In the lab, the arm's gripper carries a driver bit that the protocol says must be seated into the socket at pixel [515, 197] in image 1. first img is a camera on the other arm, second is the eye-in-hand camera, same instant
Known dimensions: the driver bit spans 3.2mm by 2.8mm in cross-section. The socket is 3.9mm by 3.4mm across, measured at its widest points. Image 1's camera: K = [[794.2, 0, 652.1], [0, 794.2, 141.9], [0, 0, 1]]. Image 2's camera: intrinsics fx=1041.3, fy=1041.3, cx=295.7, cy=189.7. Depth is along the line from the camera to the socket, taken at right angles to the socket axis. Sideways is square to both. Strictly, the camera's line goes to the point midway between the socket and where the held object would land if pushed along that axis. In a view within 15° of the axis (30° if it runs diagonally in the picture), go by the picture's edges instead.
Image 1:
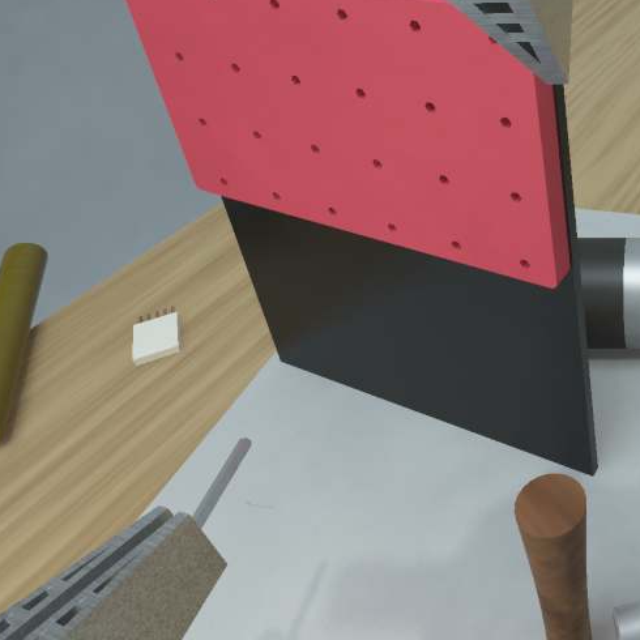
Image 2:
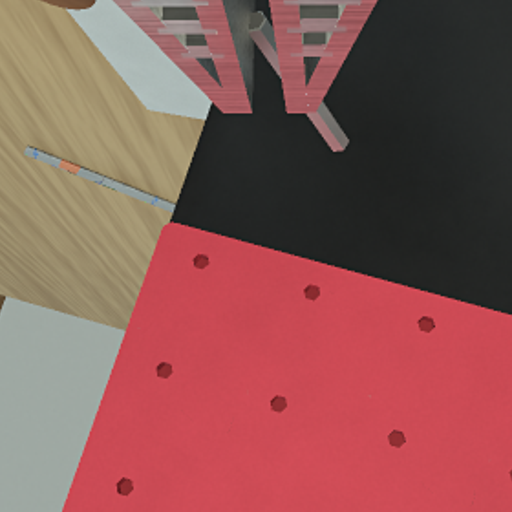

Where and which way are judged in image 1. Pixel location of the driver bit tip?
(246, 441)
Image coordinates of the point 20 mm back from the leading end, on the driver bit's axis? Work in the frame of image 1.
(201, 514)
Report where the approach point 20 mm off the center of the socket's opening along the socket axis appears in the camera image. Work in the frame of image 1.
(477, 235)
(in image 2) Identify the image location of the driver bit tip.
(339, 143)
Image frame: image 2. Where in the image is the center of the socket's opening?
(164, 370)
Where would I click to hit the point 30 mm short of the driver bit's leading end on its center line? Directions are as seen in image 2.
(262, 32)
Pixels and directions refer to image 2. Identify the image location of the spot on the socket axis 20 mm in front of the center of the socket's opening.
(148, 352)
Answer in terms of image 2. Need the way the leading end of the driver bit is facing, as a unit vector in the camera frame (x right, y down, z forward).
[0.35, 0.41, 0.84]
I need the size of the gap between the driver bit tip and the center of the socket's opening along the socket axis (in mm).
81.9 mm
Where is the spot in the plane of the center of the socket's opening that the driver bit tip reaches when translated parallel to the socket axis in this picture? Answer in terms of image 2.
(340, 283)
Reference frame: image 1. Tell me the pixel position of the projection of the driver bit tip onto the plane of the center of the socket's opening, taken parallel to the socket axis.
(443, 250)
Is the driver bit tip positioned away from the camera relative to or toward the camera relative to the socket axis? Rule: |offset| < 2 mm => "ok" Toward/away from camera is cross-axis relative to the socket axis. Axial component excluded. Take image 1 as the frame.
away
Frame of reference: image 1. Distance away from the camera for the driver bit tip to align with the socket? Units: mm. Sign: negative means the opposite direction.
-42.6
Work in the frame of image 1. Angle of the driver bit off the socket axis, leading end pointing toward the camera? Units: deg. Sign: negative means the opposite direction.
-13
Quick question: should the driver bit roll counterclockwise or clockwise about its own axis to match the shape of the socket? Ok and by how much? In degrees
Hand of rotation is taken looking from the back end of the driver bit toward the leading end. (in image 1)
Unclear from this view: somewhere between 24 degrees clockwise and 5 degrees counterclockwise. A closer look or another angle would help.
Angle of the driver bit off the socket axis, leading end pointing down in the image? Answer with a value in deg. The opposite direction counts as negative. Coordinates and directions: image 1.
-15
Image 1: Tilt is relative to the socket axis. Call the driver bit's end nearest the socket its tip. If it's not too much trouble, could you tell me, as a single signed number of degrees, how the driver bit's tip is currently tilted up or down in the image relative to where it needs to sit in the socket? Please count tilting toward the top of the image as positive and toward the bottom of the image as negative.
+15°
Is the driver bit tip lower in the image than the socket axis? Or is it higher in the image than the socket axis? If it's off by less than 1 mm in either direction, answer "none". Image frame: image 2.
higher
